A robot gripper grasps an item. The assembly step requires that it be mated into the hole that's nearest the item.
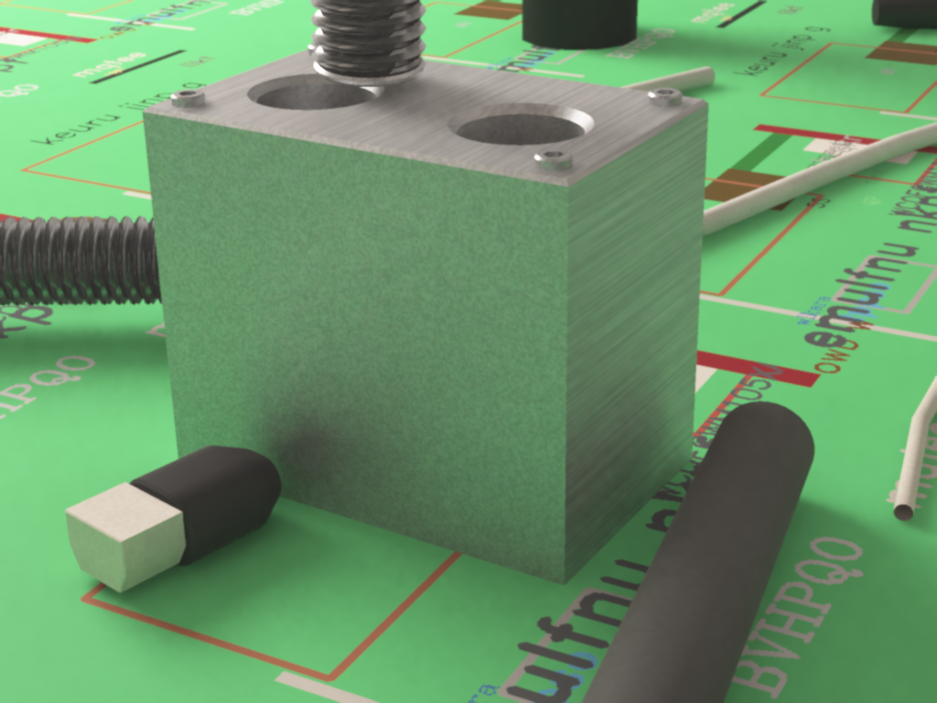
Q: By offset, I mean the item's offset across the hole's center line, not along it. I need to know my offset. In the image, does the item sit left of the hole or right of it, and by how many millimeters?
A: Right of it, 9 mm
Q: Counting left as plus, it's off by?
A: -9 mm
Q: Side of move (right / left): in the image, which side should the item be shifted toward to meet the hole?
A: Left
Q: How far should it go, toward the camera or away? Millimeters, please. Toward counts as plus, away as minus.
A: +3 mm
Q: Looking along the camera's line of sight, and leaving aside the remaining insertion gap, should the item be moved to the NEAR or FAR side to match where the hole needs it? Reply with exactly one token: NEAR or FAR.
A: NEAR
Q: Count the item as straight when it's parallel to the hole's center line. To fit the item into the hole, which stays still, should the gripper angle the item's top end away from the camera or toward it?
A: Angle the top end 4 degrees away from the camera.
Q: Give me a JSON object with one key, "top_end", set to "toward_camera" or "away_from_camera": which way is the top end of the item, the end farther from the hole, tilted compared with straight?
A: {"top_end": "toward_camera"}
